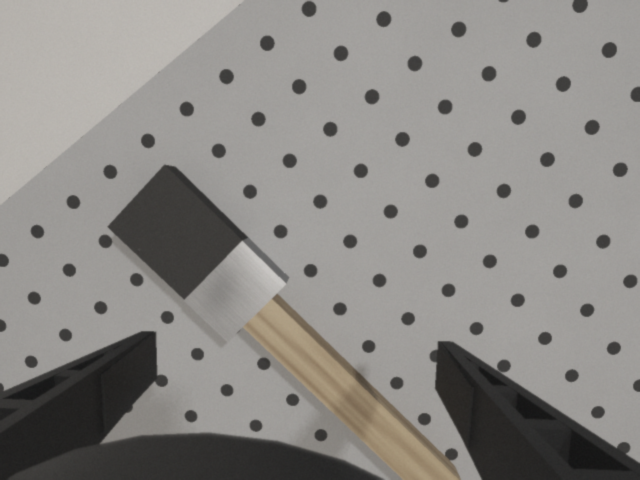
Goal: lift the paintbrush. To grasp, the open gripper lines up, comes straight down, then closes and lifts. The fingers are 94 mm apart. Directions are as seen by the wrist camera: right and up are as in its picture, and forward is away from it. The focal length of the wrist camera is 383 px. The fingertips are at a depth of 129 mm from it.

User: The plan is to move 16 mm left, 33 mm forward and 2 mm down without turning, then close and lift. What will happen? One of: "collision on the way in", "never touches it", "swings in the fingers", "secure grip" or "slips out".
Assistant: never touches it

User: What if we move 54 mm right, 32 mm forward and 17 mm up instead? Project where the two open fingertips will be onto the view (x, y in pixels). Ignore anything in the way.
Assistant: [317, 292] and [543, 299]

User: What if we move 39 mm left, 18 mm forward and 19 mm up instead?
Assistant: [74, 292] and [318, 300]

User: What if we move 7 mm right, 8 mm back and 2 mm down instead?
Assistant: [169, 367] and [468, 378]

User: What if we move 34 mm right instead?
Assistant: [258, 355] and [538, 365]
